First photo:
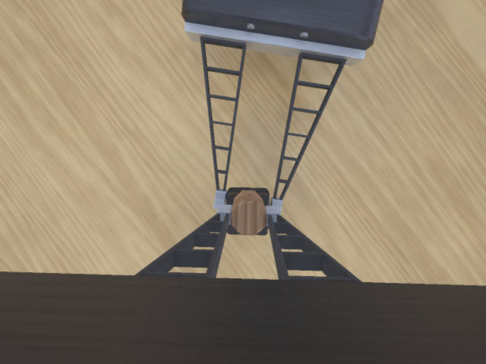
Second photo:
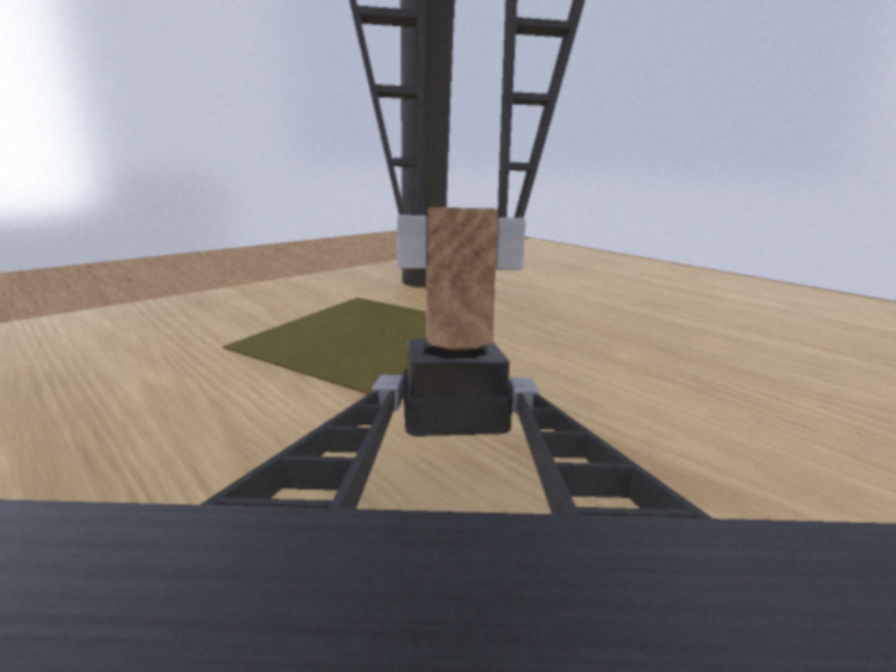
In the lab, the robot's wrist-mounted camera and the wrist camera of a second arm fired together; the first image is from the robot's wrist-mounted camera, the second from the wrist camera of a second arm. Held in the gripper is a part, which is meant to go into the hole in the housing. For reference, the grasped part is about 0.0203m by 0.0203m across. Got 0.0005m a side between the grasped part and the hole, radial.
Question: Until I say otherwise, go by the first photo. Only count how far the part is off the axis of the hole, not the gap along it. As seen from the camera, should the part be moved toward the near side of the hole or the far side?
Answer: far

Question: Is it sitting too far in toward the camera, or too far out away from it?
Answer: Too far in toward the camera
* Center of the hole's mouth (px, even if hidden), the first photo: [247, 215]
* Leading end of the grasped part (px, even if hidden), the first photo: [248, 203]
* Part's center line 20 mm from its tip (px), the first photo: [248, 210]
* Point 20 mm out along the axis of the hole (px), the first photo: [247, 223]
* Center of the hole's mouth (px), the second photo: [455, 349]
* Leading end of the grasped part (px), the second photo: [459, 340]
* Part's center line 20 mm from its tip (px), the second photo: [460, 278]
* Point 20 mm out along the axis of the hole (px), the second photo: [456, 291]
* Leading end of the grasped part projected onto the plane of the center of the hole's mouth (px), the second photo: [458, 357]
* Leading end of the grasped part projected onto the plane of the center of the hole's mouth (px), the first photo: [248, 201]

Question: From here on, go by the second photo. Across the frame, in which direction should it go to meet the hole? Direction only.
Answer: left

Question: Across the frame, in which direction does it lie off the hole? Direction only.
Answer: right
